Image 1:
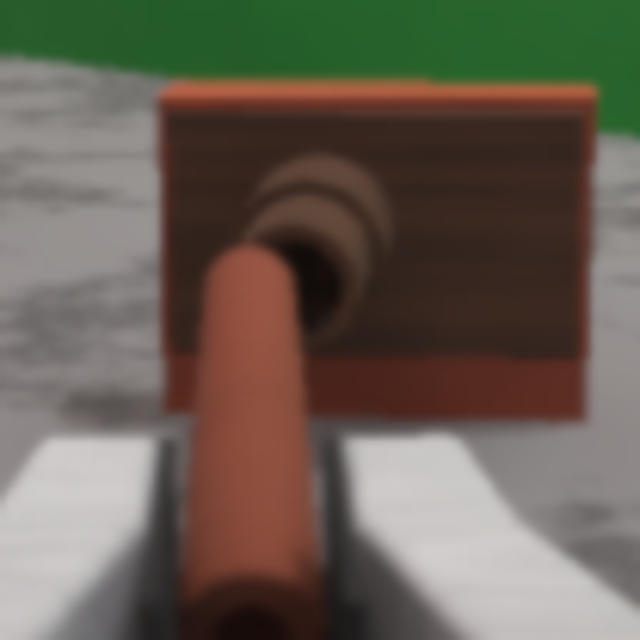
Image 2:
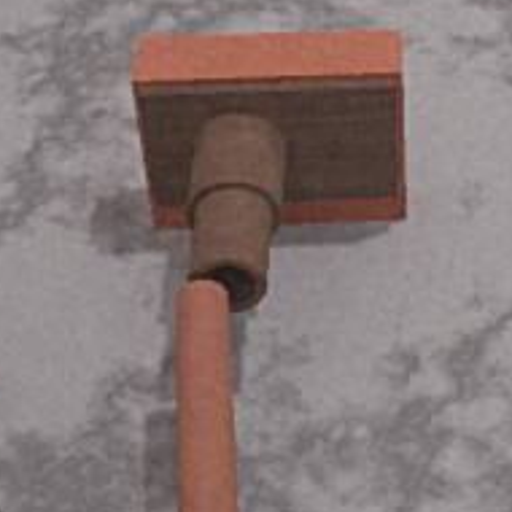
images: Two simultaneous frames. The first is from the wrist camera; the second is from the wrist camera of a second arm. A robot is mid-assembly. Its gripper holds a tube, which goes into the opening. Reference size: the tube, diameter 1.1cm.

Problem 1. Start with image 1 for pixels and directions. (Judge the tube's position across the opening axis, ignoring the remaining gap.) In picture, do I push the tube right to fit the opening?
Yes
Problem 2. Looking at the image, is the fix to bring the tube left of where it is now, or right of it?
The fix is to bring it right.
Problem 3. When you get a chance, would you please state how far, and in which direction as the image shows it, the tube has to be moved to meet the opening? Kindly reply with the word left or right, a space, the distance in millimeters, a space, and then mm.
right 5.1 mm
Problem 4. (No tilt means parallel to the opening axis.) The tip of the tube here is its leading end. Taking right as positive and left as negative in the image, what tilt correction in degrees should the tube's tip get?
6°
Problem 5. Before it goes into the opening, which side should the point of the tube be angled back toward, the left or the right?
It should be angled back toward the right.
